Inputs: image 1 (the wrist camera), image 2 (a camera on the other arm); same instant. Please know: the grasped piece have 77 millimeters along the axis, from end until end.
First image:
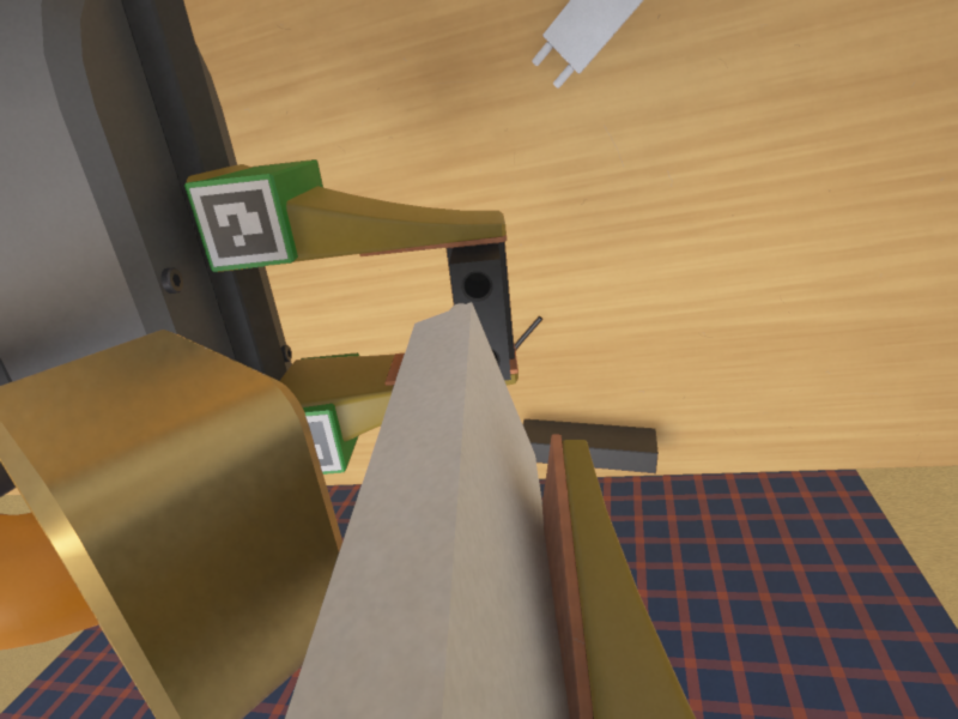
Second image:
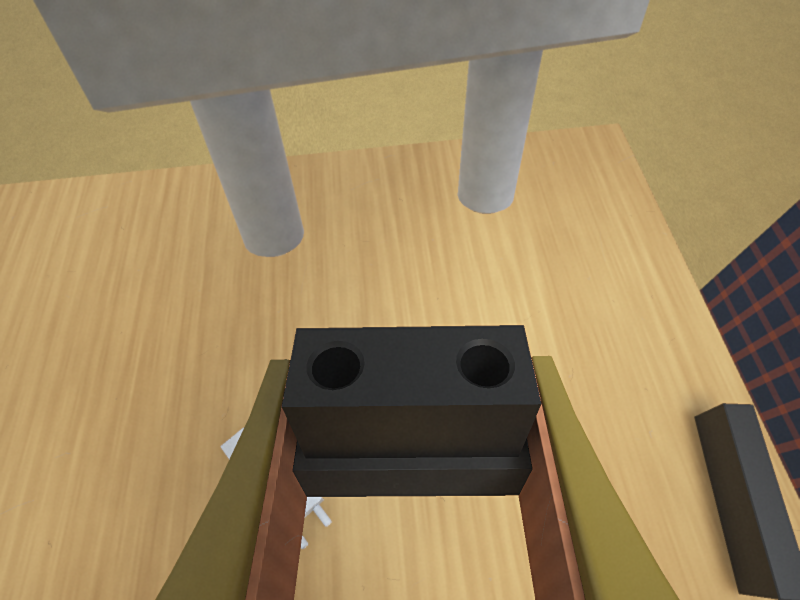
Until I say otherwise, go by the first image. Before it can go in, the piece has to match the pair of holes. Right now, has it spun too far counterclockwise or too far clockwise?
counterclockwise

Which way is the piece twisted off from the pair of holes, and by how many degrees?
Counterclockwise, 15°

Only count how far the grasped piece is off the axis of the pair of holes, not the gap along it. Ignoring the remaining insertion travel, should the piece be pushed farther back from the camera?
Yes.

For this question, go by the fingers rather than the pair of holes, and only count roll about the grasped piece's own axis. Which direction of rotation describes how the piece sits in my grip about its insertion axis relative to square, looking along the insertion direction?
Counterclockwise
